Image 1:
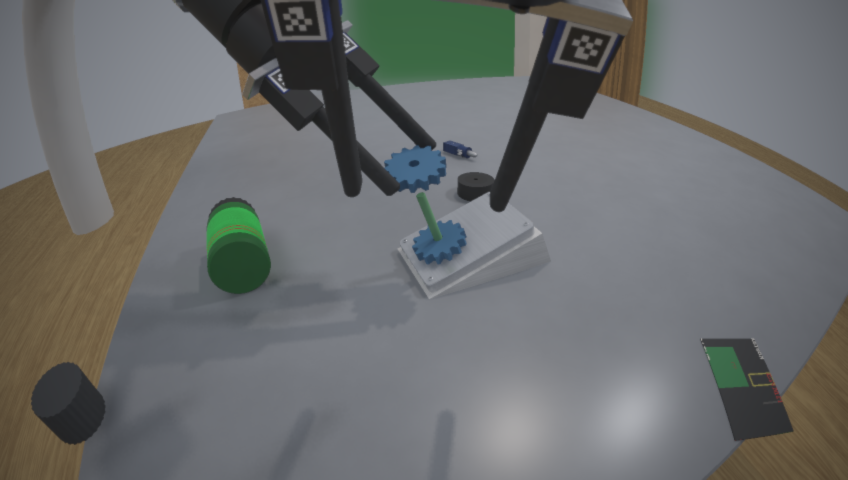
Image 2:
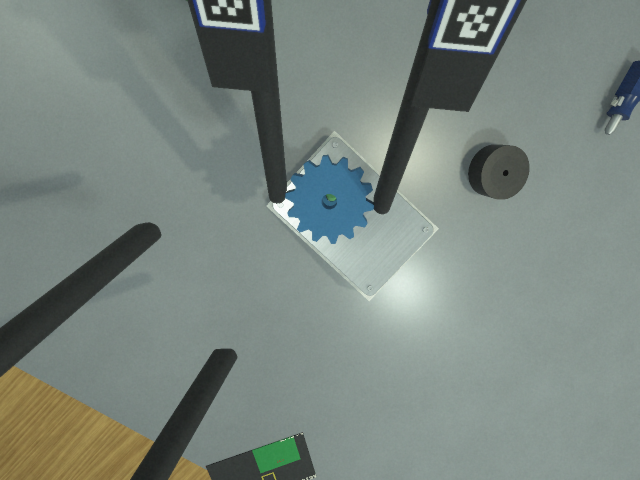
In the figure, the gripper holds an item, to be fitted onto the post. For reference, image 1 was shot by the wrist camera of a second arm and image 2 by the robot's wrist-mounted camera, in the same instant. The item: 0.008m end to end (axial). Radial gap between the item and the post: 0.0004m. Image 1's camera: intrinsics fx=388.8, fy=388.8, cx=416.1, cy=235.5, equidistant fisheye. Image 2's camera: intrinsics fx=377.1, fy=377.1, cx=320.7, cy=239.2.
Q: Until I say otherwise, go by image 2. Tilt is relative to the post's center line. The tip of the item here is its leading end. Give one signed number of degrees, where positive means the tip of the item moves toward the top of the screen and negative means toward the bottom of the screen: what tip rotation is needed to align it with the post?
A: -14

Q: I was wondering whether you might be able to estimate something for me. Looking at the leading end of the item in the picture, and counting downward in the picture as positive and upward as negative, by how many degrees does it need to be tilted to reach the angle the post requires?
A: +14°

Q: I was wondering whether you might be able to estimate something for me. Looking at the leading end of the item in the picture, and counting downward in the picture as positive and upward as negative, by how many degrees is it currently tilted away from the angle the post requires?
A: -14°

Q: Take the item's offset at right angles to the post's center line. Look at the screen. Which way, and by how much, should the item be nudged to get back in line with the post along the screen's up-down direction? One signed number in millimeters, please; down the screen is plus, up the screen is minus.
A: -4 mm

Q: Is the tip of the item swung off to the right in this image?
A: Yes.

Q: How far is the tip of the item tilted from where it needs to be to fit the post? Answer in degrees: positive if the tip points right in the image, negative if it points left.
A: +2°
